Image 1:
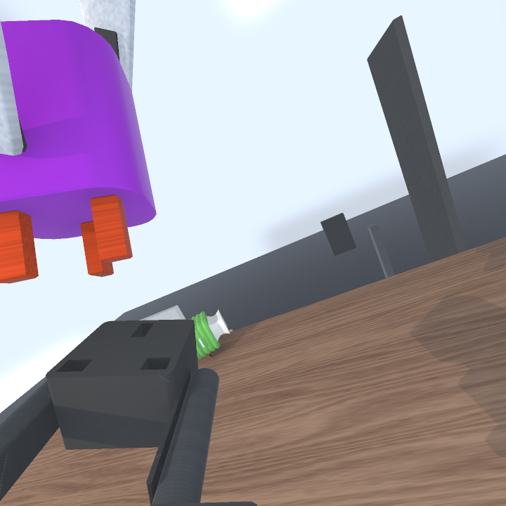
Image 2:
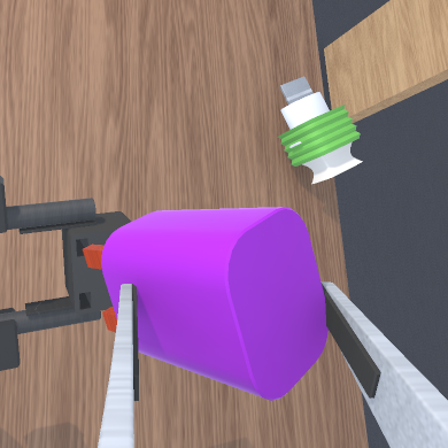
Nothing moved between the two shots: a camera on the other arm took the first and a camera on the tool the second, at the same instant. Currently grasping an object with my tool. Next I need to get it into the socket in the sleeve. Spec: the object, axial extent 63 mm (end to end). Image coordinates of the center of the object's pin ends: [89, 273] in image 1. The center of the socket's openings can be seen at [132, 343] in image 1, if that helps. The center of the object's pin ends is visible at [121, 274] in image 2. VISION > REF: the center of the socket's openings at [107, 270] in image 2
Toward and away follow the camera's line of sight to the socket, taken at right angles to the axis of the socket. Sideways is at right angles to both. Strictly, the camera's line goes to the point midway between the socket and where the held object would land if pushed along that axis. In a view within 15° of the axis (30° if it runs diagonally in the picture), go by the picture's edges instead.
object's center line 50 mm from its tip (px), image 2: [237, 292]
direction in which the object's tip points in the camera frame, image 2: [-0.61, 0.09, 0.79]
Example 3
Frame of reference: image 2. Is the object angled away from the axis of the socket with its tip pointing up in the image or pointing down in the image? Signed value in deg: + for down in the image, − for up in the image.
+13
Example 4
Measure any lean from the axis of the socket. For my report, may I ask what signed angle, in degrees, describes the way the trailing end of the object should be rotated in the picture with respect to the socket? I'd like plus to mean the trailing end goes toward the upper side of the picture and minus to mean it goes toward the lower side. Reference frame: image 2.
-13°
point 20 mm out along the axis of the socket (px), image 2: [121, 292]
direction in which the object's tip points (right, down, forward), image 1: [0.24, 0.96, -0.13]
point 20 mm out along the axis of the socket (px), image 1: [122, 282]
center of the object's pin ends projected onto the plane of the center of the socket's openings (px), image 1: [103, 345]
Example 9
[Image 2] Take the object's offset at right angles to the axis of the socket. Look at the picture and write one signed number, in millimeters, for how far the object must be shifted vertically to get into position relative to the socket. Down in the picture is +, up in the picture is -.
+8.3 mm
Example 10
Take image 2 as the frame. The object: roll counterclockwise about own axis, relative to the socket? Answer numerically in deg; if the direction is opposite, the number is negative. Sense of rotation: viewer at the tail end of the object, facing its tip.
+11
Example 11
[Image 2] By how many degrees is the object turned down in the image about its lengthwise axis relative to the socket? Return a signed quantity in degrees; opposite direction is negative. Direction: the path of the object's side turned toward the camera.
+11
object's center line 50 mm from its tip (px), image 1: [64, 115]
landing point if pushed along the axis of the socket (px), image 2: [104, 250]
